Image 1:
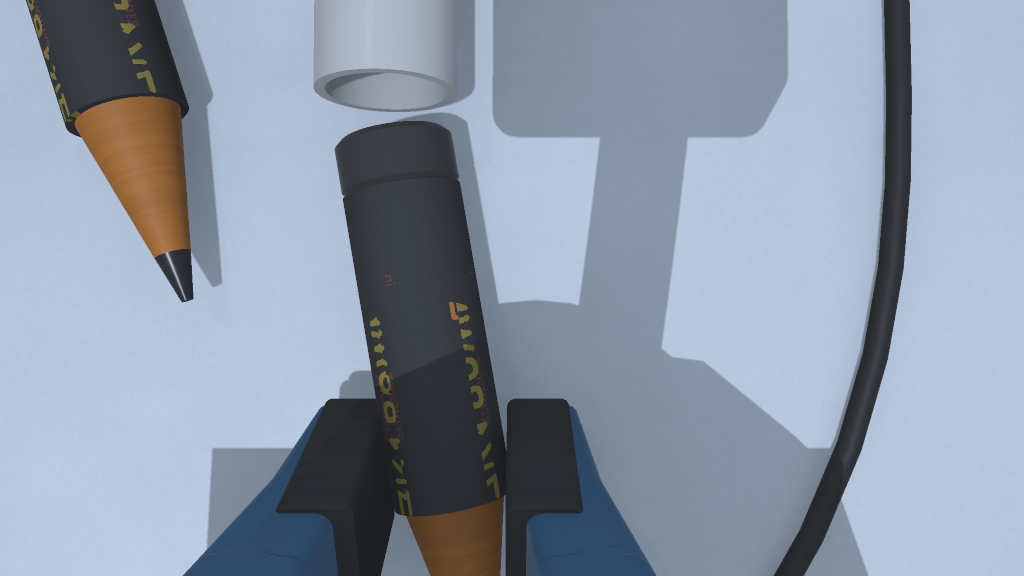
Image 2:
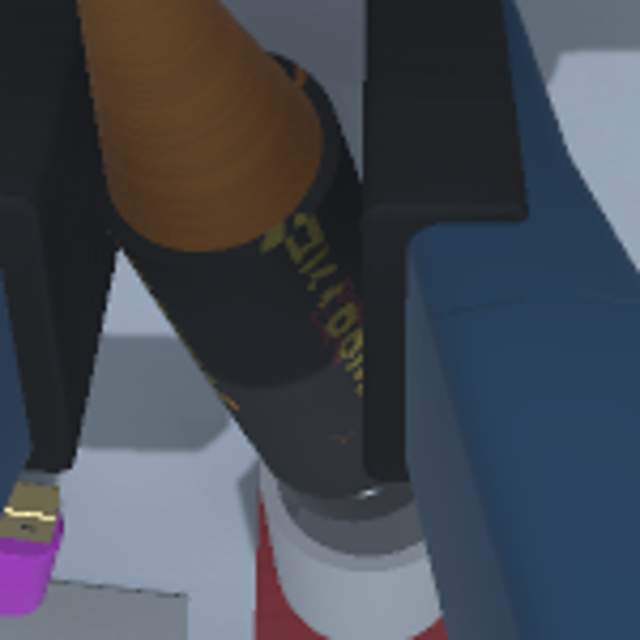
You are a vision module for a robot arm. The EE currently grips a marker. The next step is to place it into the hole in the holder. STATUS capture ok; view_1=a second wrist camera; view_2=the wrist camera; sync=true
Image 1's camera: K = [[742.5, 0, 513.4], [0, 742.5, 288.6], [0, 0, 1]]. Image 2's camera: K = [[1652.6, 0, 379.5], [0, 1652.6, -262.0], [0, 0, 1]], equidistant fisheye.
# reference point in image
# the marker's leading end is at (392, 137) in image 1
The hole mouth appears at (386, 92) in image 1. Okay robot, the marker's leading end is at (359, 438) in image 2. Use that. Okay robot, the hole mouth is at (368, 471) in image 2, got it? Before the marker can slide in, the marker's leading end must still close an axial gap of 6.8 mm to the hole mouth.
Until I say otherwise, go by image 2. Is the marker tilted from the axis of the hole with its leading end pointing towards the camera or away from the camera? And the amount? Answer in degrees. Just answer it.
0°
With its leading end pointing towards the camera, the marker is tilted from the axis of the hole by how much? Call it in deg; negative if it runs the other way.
0
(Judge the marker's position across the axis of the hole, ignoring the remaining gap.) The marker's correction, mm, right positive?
0.8 mm
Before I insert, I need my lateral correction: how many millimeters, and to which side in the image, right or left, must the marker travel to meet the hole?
0.8 mm, right
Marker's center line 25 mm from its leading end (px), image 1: (419, 292)
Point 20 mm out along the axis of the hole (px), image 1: (385, 219)
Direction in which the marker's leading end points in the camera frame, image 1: [-0.17, -0.98, 0.04]
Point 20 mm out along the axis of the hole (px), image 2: (366, 399)
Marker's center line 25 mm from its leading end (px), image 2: (306, 338)
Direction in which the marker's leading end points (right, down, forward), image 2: [0.17, 0.70, 0.69]
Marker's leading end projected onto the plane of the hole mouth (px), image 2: (360, 461)
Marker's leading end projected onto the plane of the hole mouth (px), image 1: (393, 94)
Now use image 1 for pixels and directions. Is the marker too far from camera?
Yes
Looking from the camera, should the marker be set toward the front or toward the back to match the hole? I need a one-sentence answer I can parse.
It should be set toward the front.
